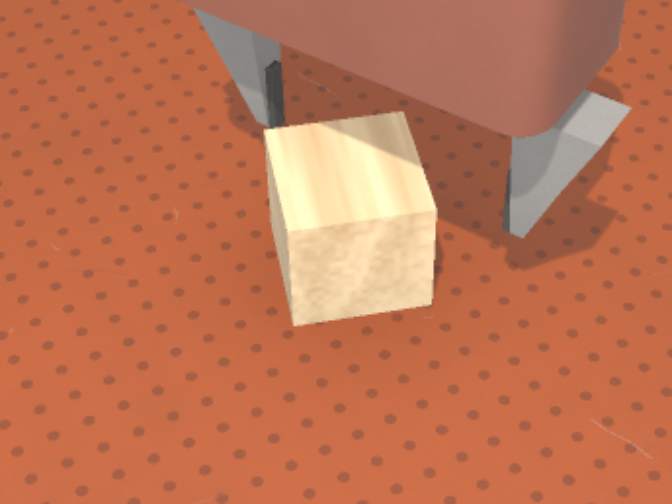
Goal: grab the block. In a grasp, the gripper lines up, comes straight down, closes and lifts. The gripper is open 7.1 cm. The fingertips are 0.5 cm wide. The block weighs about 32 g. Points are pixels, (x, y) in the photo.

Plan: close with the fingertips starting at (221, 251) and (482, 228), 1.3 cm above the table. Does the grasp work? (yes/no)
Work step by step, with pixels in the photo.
Way in: clear.
The fingers overlap it by 2.3 cm from their tips.
Width at the pads: 3.7 cm
Once gripped, the pads press on it about 5° from head-on.
Weight: about 32 g
Center of mass: (348, 218), 0.3 cm horizontally from the middle of where it's gripped
The pads can hold that.
Answer: yes
